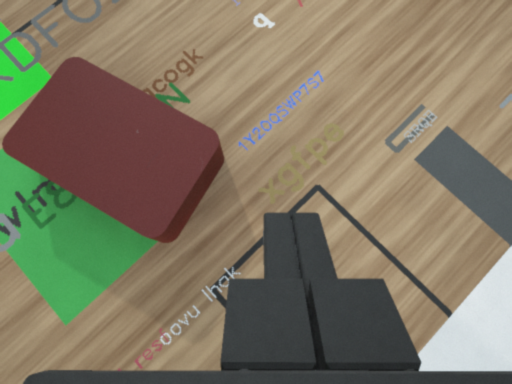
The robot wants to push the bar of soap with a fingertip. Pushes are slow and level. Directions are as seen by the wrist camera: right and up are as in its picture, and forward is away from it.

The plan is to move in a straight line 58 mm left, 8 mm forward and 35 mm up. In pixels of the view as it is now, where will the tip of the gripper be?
[161, 149]

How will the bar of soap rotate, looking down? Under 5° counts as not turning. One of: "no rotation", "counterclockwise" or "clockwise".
counterclockwise

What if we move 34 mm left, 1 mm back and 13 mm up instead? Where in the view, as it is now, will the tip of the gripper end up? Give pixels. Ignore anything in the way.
[211, 198]

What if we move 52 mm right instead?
[410, 228]

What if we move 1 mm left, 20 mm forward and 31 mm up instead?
[284, 160]
